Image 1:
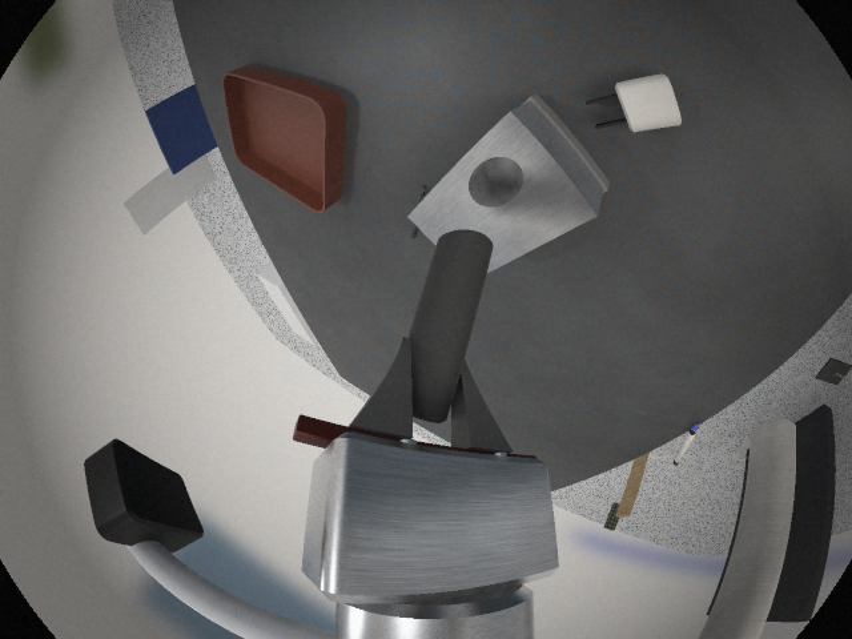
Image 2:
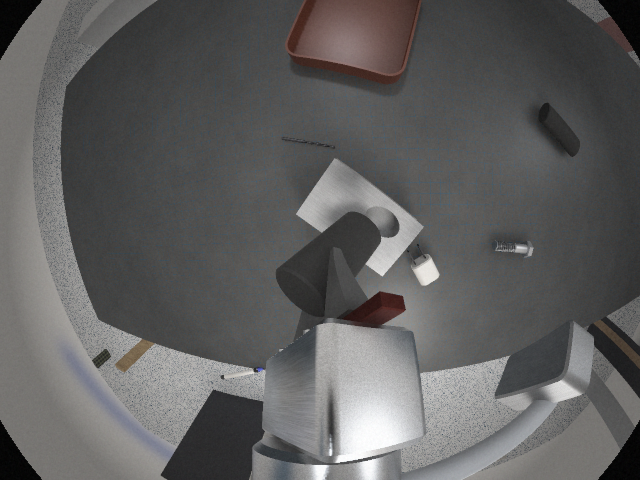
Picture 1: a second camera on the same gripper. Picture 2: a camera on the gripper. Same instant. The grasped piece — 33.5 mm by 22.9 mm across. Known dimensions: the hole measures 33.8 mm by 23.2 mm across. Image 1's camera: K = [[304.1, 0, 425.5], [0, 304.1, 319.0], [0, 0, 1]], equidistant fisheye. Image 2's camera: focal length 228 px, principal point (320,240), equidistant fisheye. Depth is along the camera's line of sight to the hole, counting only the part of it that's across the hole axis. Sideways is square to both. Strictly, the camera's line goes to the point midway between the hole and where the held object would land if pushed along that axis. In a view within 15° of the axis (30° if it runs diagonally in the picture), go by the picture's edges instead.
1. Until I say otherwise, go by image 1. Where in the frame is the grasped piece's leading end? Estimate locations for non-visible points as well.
(464,243)
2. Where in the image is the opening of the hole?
(494,183)
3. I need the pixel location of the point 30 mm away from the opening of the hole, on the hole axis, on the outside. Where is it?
(467,211)
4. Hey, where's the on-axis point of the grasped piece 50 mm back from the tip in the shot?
(434,349)
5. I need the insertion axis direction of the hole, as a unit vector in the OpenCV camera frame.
[0.53, -0.69, 0.48]
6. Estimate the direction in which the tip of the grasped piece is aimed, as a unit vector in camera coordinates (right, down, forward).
[0.28, -0.95, 0.16]
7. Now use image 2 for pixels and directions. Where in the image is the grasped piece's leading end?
(362,229)
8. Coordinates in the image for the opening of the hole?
(382,222)
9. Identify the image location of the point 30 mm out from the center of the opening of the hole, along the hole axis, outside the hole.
(387,230)
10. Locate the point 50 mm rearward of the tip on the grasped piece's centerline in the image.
(327,265)
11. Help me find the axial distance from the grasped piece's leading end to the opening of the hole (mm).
29 mm
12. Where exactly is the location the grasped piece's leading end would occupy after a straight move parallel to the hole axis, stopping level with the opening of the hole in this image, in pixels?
(361,221)
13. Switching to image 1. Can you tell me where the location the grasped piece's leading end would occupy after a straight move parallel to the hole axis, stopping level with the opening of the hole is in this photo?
(489,213)
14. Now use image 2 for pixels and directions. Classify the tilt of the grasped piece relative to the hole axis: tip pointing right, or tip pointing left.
right
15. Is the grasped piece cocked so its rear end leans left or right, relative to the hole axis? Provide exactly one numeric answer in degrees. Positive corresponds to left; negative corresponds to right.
24
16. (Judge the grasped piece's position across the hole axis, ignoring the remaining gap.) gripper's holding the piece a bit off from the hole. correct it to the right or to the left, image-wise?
to the right
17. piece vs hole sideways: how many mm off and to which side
19 mm, left
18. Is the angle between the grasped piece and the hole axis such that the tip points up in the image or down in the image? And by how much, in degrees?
up, 13 degrees
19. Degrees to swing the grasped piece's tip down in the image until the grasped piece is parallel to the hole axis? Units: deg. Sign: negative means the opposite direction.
13
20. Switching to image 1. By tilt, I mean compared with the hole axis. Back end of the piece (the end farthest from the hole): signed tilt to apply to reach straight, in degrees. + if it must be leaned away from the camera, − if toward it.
-17°
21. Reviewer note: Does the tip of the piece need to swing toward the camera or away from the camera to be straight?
The tip needs to swing 17° away from the camera.
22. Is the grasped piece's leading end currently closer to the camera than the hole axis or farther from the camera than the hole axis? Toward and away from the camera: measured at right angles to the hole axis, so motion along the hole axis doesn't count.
farther
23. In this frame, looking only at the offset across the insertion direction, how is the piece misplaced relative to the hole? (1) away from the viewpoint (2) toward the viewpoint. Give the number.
1
